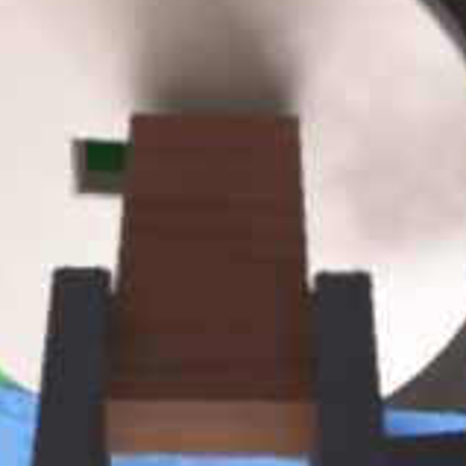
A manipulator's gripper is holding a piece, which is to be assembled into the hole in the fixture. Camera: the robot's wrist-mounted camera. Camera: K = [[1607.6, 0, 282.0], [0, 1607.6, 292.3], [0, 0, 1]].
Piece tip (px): [214, 140]
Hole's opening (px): [157, 173]
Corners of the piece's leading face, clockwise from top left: [130, 113], [299, 116], [296, 167], [131, 164]
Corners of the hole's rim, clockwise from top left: [73, 140], [240, 151], [239, 205], [76, 194]
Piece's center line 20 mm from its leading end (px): [212, 264]
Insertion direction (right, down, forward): [0.08, -0.56, 0.82]
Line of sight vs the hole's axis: 31°
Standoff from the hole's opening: 2.7 mm
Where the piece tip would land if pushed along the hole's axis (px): [217, 127]
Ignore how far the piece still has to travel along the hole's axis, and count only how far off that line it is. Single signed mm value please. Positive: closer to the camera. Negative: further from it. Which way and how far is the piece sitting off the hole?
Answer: 7.0
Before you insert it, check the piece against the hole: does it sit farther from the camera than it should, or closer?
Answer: Closer
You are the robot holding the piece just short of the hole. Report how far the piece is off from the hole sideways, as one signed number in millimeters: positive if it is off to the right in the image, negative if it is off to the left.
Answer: +4.7 mm
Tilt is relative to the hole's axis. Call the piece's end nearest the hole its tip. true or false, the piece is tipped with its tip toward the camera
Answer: true
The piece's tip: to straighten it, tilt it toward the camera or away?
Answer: Away, by 3°.
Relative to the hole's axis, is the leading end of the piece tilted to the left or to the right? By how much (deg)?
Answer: 7° left
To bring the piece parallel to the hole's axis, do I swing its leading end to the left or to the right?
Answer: Right
